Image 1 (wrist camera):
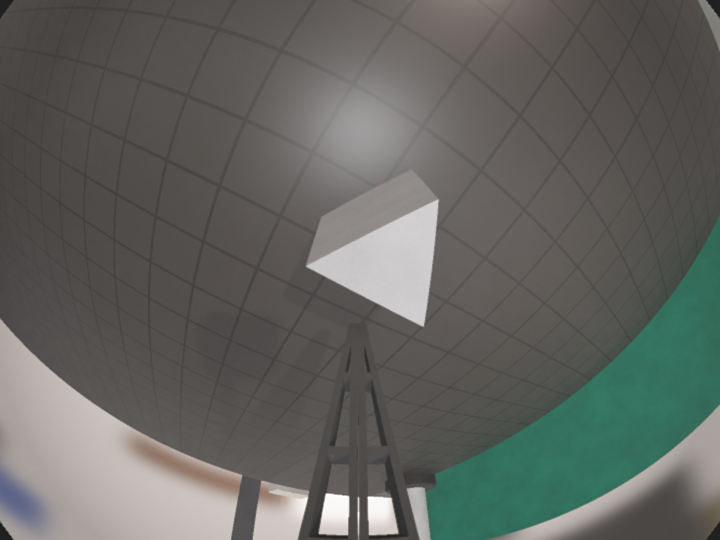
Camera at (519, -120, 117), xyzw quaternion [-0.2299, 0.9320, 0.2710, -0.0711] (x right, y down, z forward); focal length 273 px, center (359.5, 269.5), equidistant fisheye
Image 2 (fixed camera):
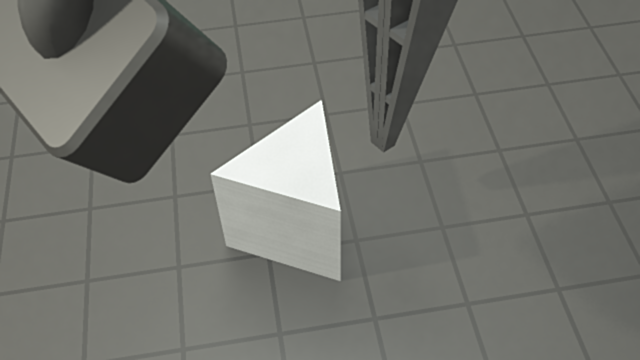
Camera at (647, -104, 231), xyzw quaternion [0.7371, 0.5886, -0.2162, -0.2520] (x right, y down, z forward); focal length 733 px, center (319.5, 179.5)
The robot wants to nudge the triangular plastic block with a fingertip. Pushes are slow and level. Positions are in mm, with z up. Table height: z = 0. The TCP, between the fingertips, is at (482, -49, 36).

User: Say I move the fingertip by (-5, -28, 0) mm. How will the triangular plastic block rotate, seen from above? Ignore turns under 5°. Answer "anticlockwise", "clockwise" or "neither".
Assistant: anticlockwise
